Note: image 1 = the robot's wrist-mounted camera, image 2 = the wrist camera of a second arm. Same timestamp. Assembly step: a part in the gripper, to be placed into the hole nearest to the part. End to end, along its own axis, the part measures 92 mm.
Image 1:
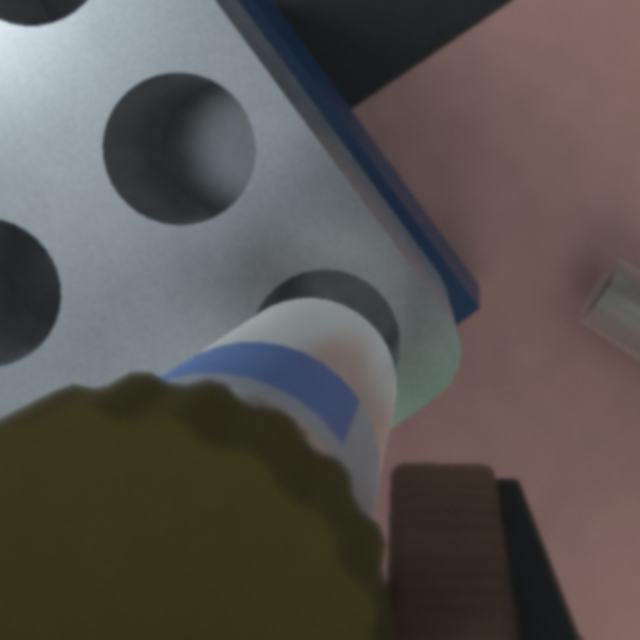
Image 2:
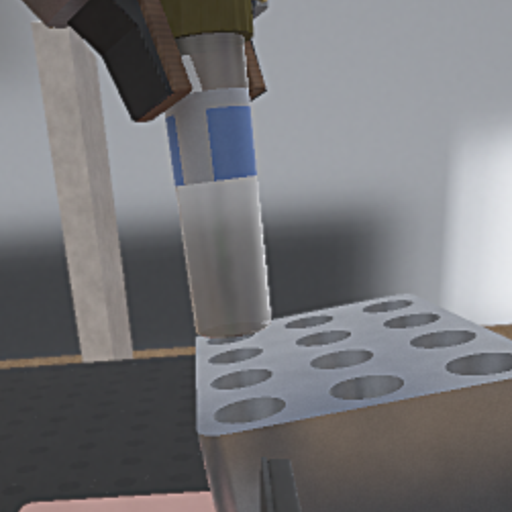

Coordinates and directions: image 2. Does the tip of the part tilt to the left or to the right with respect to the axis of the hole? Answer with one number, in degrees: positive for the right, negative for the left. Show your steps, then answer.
Tip at [233, 329]
50 mm back along its center line: [214, 165]
If it were straight, that would be at [203, 167]
The difference has a component of 10.7 px to the right
At about 3.32 px/mm, that's 10.7 / 3.32 = 3.2 mm
Its tail end leans asin(3.2 / 50) = 4° that way, so its tip points to the left
Final answer: -4
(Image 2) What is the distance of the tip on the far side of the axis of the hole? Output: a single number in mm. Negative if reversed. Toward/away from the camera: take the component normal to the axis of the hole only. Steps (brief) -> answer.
Image 2: tip at [233, 329], hole at [249, 409]
Image 1: tip at [309, 384], hole at [325, 344]
Let g be the gap along the axis, d the offset away from image 2's camera, and s the offset to the right in image 2
s ≈ -0.2 mm
In image 2 it looks 26.9 mm out along the axis: 0.95 g + 0.31 d = 26.9
In image 1 it looks 6.2 mm out along the axis: 0.21 g + 0.81 d - 0.54 s = 6.2
Solving: g = 28.3 mm, d = 0.2 mm
Final answer: 0.2
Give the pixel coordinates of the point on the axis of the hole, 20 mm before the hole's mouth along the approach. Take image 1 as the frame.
[314, 370]
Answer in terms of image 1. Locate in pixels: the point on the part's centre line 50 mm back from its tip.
[244, 481]
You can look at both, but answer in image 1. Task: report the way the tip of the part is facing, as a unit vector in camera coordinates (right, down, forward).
[0.01, -0.02, 1.00]
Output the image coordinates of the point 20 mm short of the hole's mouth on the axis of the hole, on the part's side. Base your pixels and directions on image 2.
[238, 354]
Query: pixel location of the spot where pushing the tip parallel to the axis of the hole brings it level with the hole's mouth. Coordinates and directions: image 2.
[248, 409]
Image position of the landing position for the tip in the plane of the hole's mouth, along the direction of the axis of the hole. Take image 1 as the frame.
[325, 345]
